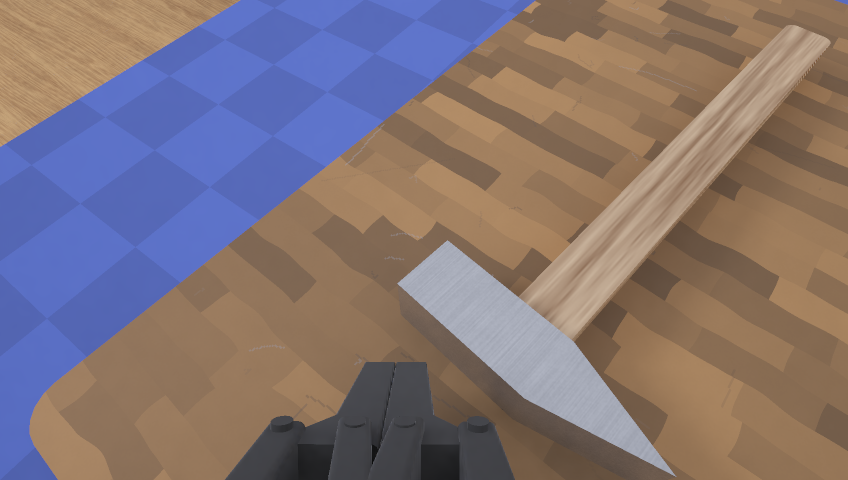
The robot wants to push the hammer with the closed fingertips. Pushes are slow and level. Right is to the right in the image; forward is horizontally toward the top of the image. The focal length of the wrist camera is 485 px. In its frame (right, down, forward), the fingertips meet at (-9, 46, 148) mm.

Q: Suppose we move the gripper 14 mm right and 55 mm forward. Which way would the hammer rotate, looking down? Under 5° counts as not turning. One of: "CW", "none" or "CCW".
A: CW

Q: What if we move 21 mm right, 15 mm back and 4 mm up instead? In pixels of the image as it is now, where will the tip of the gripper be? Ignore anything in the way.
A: (468, 440)

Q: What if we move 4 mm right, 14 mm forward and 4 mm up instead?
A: (410, 341)

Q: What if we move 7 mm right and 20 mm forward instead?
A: (418, 330)
